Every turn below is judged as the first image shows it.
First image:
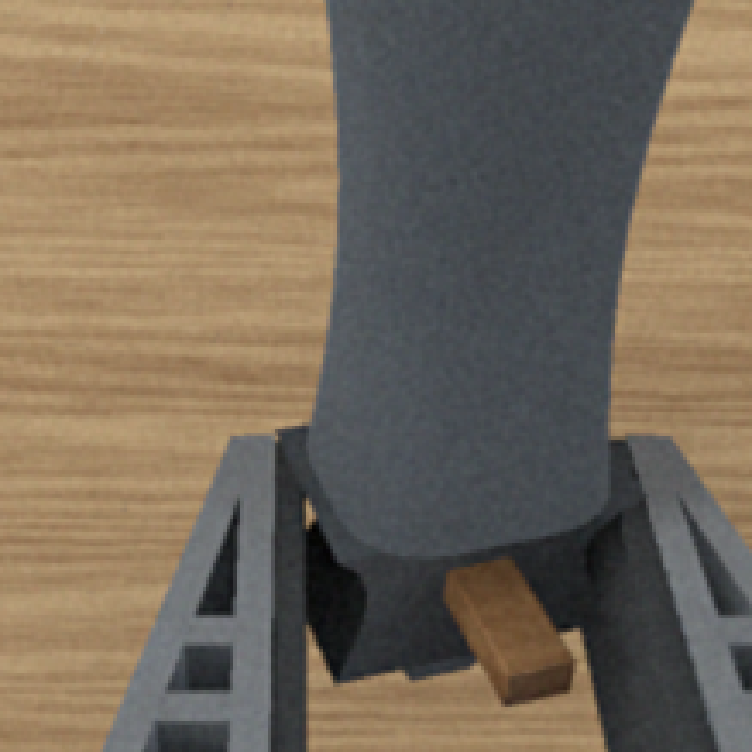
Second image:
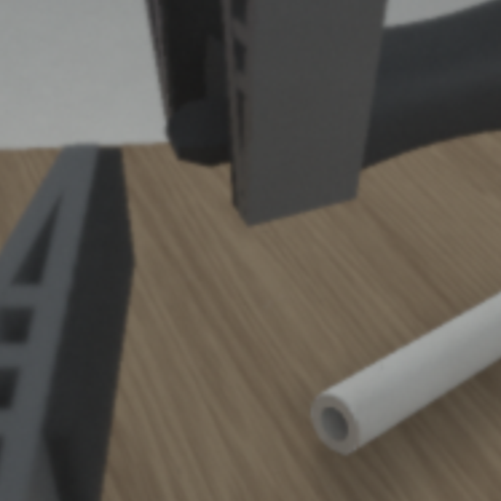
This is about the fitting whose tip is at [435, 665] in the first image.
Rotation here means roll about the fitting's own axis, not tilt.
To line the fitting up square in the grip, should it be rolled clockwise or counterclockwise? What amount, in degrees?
clockwise, 17°

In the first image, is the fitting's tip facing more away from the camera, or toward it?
away
